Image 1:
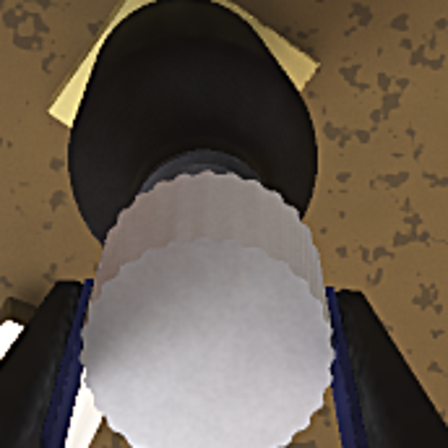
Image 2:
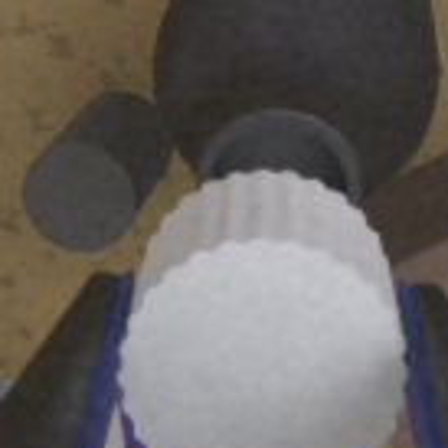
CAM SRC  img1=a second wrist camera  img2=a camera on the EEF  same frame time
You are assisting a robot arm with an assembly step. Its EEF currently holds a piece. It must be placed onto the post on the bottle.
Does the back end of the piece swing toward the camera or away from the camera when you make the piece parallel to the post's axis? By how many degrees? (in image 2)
7.0° away
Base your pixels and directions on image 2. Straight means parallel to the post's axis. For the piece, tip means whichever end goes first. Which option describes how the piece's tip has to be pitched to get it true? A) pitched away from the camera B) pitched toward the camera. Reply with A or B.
B
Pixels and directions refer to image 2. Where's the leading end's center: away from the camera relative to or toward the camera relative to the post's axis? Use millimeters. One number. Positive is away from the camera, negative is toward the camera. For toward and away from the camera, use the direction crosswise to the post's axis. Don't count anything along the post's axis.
+0.4
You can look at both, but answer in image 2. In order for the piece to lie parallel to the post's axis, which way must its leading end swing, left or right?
Right
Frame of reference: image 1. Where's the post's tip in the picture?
(202, 223)
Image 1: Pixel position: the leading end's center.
(210, 275)
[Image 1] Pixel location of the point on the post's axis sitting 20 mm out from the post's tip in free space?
(209, 273)
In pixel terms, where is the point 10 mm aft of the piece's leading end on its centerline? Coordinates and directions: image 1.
(208, 318)
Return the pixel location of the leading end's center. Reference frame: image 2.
(264, 289)
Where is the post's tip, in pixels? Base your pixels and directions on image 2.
(278, 189)
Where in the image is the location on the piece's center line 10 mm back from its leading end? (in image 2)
(263, 334)
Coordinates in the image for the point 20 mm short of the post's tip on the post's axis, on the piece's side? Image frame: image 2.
(266, 277)
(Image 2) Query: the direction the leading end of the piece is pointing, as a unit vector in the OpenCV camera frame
[0.01, -0.18, 0.98]
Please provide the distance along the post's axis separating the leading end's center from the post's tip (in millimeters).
21.7
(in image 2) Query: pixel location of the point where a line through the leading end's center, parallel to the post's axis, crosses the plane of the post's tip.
(278, 191)
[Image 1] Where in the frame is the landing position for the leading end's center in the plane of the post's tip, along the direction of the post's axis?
(202, 220)
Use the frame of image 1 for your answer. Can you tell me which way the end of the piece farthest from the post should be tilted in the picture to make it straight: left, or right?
Right
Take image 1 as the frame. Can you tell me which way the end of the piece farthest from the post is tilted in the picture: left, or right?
Left
